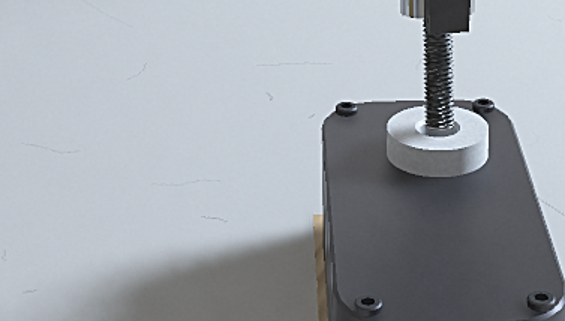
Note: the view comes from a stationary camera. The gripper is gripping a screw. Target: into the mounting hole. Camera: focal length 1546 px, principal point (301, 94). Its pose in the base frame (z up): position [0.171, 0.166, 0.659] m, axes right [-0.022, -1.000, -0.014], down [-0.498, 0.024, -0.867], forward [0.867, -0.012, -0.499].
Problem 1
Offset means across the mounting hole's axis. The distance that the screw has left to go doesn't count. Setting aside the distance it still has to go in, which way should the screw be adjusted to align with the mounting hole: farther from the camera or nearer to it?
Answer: Farther
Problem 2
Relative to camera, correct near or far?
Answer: Far
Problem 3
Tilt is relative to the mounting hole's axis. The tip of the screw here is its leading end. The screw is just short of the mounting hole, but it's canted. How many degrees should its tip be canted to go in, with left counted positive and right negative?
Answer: +2°
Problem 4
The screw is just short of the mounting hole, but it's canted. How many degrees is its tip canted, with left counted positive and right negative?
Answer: -2°
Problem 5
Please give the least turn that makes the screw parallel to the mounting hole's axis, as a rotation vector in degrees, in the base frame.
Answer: [1, -12, 0]
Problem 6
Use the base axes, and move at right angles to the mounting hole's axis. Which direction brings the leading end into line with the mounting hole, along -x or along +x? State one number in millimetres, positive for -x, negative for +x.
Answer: -1.3
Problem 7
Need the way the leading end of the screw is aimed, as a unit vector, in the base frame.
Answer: [-0.30, -0.02, -0.95]
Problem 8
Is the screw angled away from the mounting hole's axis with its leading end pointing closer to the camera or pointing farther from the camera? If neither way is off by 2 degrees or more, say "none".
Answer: Closer
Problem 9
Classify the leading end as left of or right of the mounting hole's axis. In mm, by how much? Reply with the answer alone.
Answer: 0.3 mm right
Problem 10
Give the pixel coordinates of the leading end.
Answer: (439, 126)
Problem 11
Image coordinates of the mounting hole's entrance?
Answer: (437, 127)
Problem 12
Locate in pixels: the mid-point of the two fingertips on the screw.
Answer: (436, 22)
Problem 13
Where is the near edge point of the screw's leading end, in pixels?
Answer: (439, 130)
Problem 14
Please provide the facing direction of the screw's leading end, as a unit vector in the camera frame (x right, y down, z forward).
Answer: [0.04, 0.98, 0.22]
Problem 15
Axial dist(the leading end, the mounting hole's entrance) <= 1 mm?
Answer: Yes
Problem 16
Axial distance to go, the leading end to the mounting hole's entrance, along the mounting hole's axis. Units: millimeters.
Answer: 0.7 mm
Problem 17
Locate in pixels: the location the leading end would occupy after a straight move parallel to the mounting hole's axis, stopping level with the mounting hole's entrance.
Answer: (439, 130)
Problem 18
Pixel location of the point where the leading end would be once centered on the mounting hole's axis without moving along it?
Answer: (437, 123)
